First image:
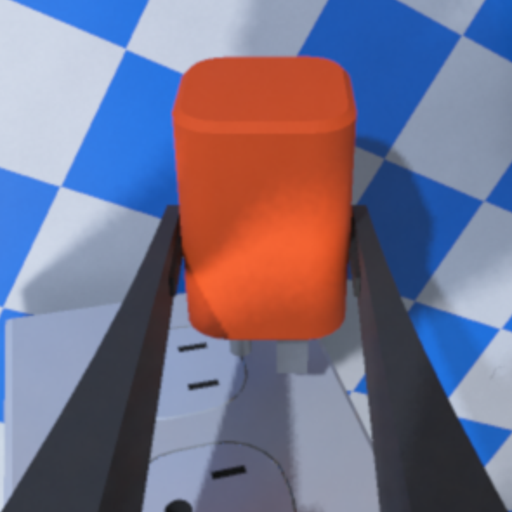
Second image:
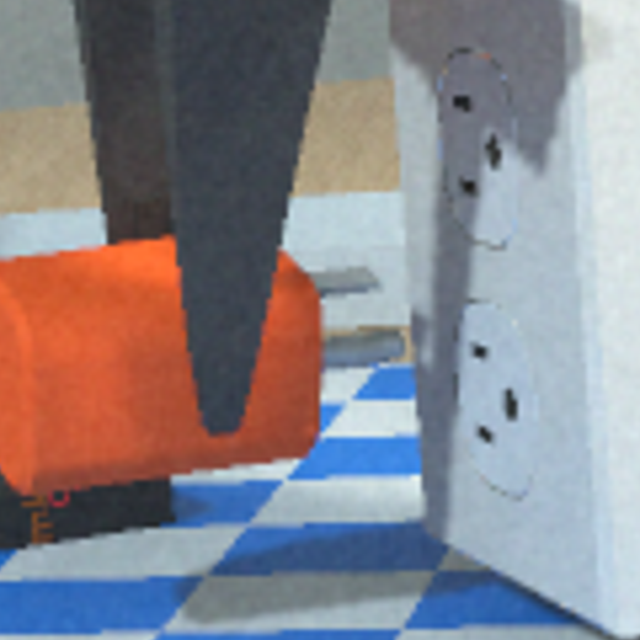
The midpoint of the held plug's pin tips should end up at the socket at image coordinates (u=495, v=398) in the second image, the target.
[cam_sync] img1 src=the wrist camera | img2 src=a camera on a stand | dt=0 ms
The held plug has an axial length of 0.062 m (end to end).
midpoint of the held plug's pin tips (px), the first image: (268, 350)
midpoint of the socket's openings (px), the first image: (175, 369)
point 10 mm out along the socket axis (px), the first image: (174, 335)
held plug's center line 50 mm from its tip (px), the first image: (265, 145)
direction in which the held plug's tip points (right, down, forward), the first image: [0.00, 0.85, 0.52]
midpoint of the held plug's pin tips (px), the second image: (385, 328)
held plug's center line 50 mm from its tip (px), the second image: (69, 369)
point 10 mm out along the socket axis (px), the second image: (429, 407)
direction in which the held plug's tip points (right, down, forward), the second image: [0.99, -0.13, 0.09]
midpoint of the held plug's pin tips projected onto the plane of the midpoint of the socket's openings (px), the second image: (445, 320)
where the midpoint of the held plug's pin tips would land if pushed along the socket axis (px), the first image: (266, 382)
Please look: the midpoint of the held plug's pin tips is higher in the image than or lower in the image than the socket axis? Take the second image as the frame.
higher
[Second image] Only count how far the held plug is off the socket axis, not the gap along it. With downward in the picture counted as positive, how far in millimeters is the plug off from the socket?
-13 mm
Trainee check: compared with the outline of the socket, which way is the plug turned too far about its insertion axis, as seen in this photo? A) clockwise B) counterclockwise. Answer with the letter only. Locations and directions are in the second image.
A
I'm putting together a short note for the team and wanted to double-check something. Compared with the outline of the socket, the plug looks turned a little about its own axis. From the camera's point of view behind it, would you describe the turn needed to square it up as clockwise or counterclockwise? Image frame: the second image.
Counterclockwise
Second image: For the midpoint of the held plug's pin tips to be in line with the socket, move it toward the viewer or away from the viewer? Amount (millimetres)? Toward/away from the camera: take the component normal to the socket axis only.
toward, 17 mm
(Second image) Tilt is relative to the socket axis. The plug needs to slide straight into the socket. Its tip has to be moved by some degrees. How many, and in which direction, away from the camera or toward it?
2.3 degrees, toward the camera.
